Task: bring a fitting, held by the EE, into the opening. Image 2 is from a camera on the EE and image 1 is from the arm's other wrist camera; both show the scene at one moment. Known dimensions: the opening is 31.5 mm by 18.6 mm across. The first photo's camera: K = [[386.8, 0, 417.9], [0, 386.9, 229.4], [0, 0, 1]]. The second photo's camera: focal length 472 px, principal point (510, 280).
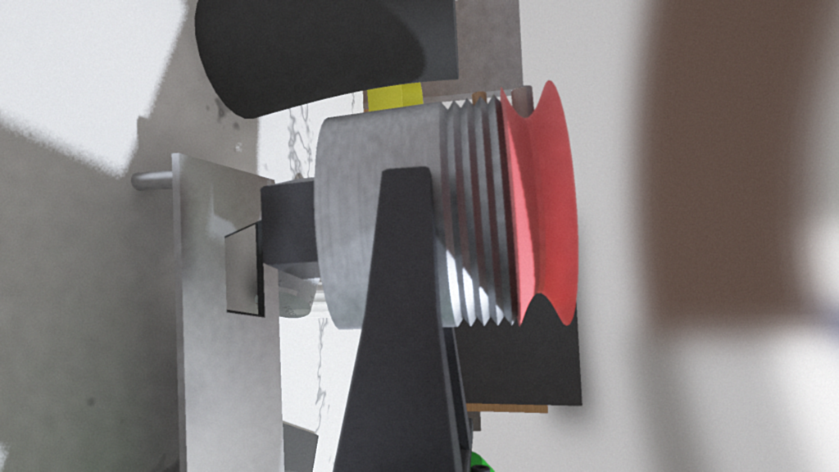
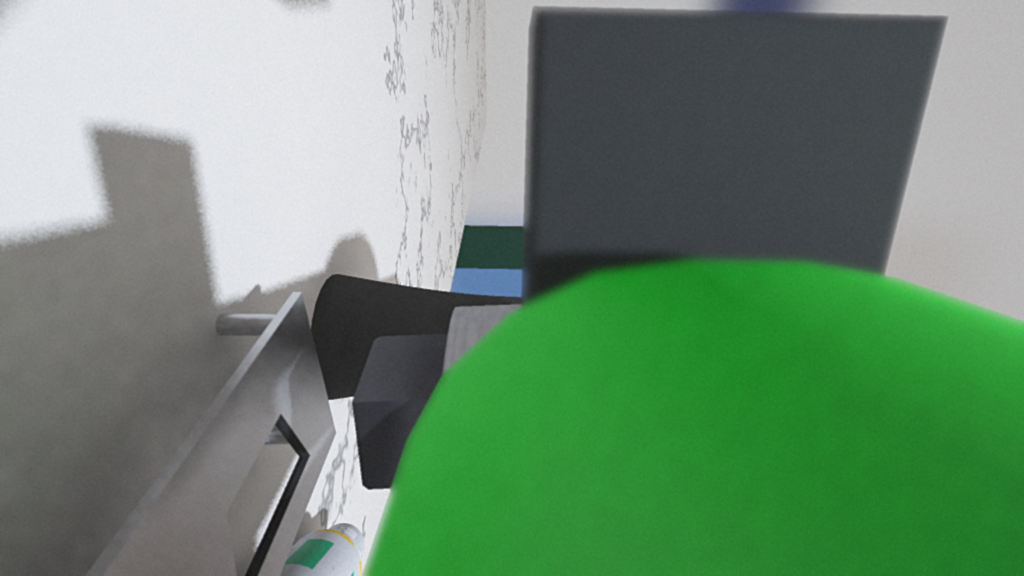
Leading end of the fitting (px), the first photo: (279, 227)
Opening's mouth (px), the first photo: (246, 271)
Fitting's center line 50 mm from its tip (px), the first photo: (456, 212)
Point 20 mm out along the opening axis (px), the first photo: (304, 269)
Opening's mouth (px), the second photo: (269, 491)
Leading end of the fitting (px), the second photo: (371, 399)
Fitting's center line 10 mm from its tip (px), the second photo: (418, 397)
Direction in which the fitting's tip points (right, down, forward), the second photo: [-1.00, 0.04, -0.02]
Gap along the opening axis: 19 mm
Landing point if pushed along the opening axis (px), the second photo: (281, 398)
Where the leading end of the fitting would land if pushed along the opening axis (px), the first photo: (218, 230)
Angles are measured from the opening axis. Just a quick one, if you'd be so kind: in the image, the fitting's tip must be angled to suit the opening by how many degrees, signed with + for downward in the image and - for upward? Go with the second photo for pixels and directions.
-3°
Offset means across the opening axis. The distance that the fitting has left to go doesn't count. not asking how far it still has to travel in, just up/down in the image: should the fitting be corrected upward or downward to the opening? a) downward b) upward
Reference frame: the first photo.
a
